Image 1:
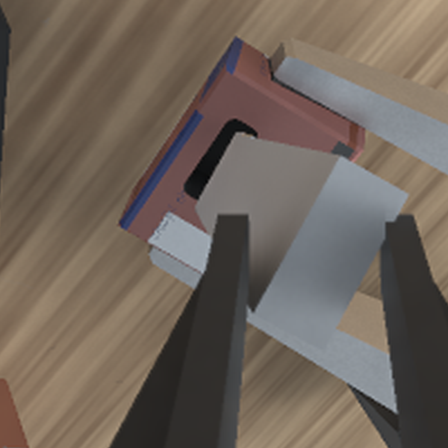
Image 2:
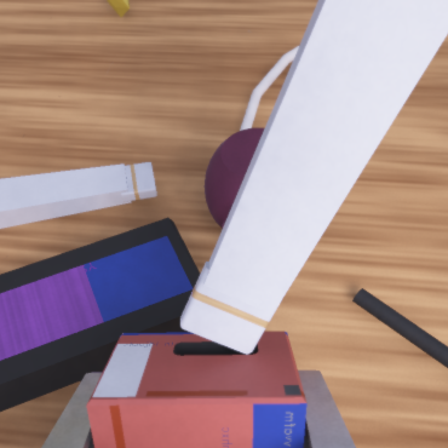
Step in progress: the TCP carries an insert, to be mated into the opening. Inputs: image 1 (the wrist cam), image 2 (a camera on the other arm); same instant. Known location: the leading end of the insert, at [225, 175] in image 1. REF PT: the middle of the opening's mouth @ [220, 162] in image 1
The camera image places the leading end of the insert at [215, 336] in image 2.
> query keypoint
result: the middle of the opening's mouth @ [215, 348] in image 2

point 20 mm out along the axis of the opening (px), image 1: [205, 212]
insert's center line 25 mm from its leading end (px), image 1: [246, 191]
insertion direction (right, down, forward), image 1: [0.06, -0.41, 0.91]
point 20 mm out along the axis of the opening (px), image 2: [213, 263]
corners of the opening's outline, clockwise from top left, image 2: [175, 342], [257, 341], [258, 354], [172, 355]
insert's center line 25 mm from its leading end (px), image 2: [267, 235]
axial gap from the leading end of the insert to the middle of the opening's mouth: 3.8 mm
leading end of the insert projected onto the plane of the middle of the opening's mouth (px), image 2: [215, 351]
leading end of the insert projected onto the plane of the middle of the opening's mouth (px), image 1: [228, 166]
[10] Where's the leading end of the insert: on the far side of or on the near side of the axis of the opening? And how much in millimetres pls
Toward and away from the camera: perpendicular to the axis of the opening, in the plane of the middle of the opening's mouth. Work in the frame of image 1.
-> 0.5 mm to the far side
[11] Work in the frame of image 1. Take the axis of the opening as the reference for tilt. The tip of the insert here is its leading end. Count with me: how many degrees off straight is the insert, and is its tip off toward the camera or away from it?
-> 24 degrees, away from the camera.
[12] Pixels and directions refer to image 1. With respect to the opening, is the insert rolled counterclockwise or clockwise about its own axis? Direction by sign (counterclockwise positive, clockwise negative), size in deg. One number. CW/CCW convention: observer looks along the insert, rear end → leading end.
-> 2
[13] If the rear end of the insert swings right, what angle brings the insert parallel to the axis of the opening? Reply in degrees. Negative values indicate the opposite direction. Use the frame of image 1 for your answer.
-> -9
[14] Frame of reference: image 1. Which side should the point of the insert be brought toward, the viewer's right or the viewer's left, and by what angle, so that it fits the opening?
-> The viewer's right, 9°
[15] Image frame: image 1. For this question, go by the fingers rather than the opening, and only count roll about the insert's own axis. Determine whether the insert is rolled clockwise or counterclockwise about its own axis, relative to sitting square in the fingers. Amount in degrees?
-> 30 degrees clockwise
